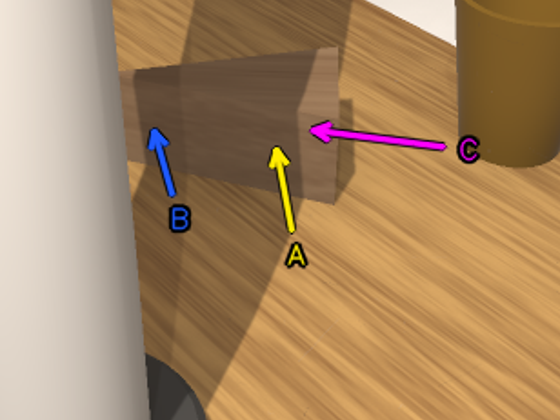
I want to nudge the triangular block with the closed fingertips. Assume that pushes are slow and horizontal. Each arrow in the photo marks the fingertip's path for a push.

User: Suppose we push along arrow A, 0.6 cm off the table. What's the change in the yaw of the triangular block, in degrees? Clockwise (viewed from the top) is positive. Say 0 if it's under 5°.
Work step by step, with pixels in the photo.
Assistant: The push goes from (291, 230) to (276, 150).
In the photo, it goes mostly up.
The center of mass is at (259, 121). Projected to the push's height, it's at (259, 150).
The push's line passes right of the center of mass.
Pushing up, right of the center of mass, turns it counterclockwise.
Answer: -31
